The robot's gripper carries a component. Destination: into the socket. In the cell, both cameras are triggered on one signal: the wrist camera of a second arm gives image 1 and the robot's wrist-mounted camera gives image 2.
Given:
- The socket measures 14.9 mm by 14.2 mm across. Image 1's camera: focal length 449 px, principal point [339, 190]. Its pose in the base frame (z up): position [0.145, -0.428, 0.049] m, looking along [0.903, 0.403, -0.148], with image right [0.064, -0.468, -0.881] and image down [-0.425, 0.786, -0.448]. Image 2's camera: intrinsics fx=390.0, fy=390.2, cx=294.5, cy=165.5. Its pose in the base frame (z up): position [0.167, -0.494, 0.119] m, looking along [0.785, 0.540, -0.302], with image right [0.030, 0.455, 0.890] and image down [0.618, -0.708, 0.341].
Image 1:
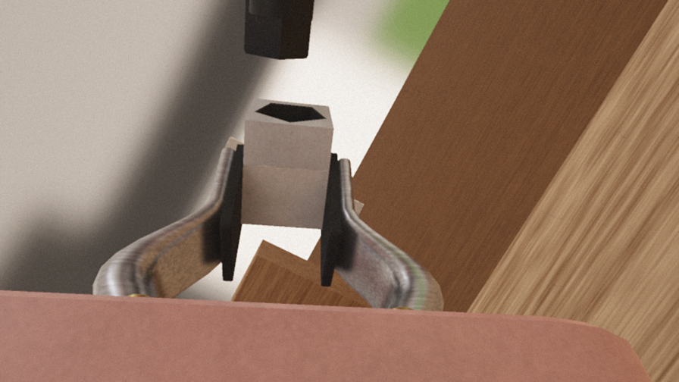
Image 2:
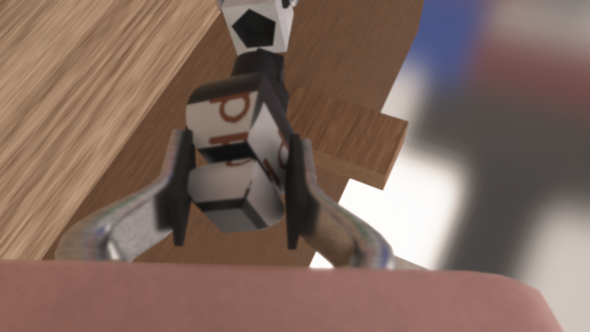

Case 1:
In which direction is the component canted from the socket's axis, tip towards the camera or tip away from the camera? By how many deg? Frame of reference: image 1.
0 degrees

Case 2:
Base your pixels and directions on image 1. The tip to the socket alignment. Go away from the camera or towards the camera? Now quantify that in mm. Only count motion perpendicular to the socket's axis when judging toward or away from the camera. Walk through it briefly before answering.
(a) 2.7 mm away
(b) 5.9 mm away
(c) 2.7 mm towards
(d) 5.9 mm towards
Image 1: tip at [275, 54], socket at [290, 112]
Image 2: tip at [266, 64], socket at [255, 30]
Let g be the gap along the axis, d the offset away from image 1's camera, and s the offset to the right in image 1
s ≈ -4.3 mm
In image 1 it looks 12.3 mm out along the axis: 0.97 g + 0.26 d + 0.01 s = 12.3
In image 2 it looks 9.1 mm out along the axis: 0.59 g + 0.71 d + 0.39 s = 9.1
Solving: g = 11.1 mm, d = 5.9 mm
Answer: d

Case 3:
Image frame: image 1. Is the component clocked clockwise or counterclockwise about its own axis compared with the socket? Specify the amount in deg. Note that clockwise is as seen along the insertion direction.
Counterclockwise, 9 degrees
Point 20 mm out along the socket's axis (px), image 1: [298, 16]
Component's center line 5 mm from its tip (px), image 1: [276, 30]
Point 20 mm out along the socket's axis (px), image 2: [244, 69]
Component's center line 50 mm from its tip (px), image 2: [238, 190]
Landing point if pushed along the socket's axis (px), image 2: [271, 44]
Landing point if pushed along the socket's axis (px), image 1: [272, 103]

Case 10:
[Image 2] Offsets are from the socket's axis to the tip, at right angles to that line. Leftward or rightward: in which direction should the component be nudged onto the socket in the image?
Leftward

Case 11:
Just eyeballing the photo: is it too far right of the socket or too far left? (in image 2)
It's too far right.
